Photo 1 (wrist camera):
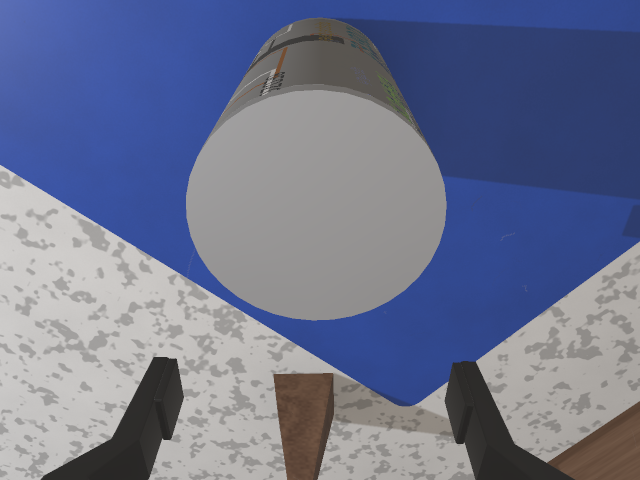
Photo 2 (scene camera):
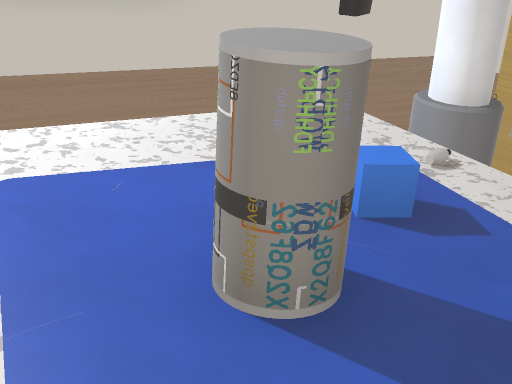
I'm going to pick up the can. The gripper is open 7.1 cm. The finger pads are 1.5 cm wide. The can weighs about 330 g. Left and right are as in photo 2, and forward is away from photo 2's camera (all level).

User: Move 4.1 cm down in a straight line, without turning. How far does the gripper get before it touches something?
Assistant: All the way
